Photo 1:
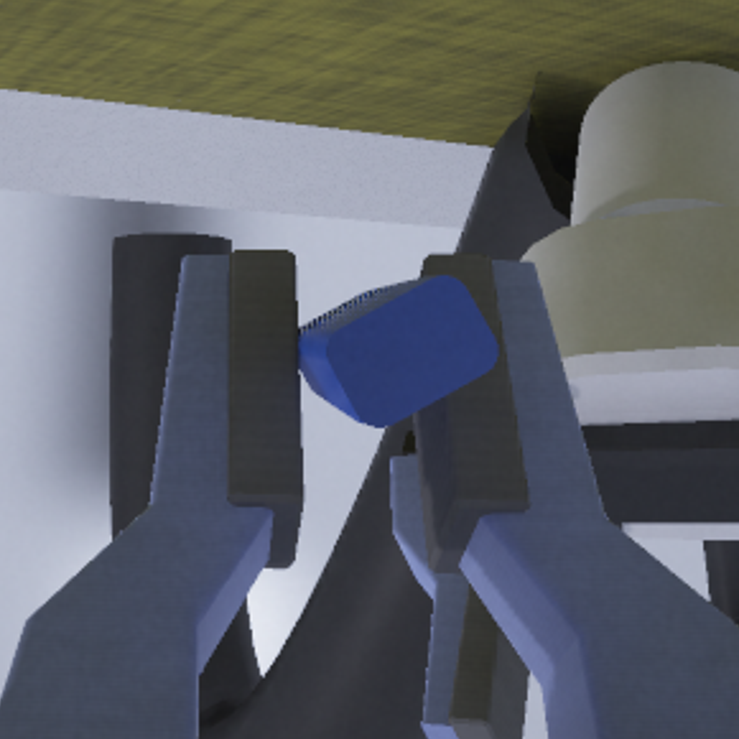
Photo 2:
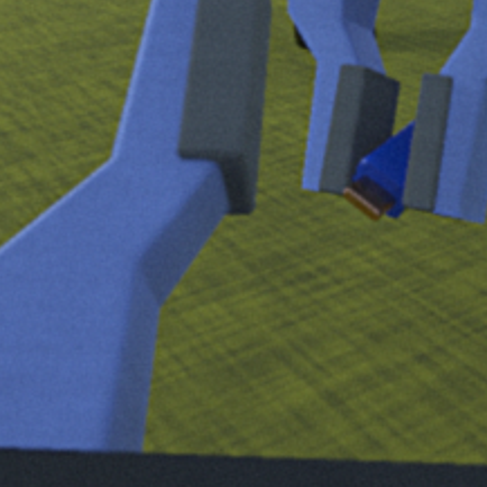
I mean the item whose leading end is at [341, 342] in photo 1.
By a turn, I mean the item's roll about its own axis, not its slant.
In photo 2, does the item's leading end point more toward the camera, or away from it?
toward
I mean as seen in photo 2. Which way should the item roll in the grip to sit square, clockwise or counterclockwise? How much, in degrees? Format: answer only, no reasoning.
counterclockwise, 29°
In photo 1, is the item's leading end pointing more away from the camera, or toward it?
away
